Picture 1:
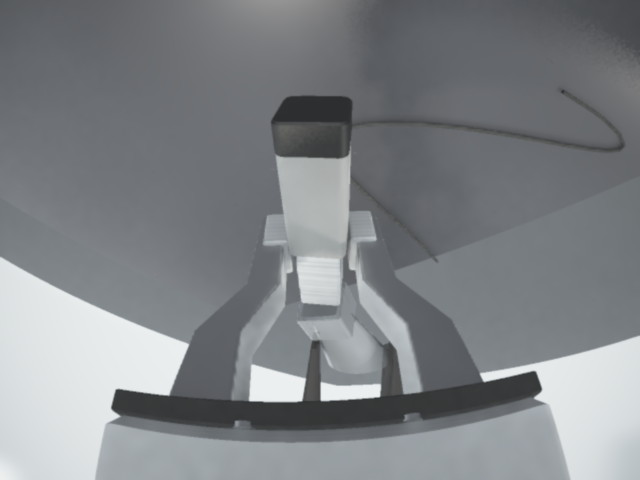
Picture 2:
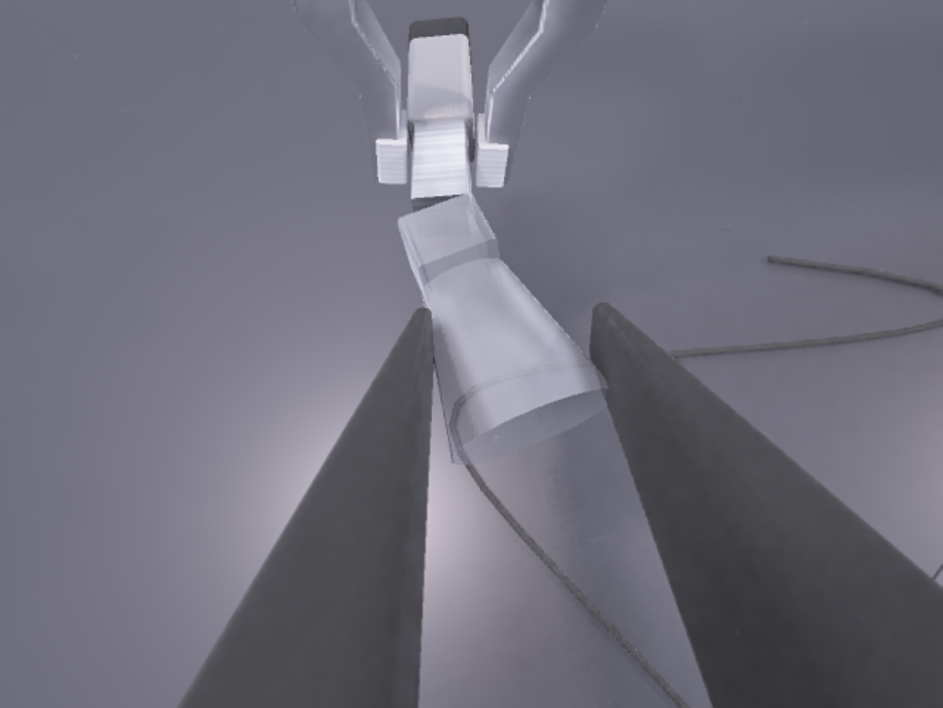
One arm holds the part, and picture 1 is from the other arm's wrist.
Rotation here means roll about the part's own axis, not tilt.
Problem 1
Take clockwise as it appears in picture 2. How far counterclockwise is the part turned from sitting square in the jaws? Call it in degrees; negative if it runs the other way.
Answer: 6
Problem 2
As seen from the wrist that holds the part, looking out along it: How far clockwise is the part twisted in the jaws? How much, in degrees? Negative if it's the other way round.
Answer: -6
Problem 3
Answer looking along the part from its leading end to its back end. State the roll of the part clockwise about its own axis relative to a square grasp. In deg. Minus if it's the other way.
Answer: 6
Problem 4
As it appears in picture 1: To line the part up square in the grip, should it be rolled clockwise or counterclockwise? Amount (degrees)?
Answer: Counterclockwise, 6°
